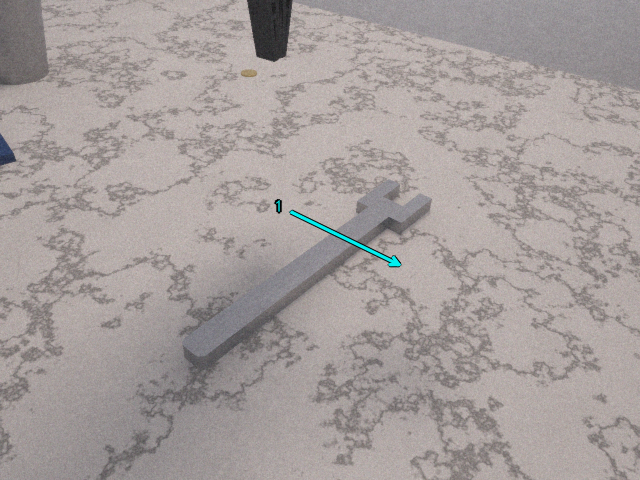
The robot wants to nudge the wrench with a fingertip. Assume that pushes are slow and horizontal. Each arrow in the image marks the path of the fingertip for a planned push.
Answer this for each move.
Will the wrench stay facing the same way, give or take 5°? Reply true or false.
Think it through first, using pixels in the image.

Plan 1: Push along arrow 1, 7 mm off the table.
Center of mass: (328, 254)
Path: (291, 212) to (398, 264)
Looking along the push, its line passes 22 mm left of the center of mass.
Pushing on the left turns it clockwise.
Answer: false
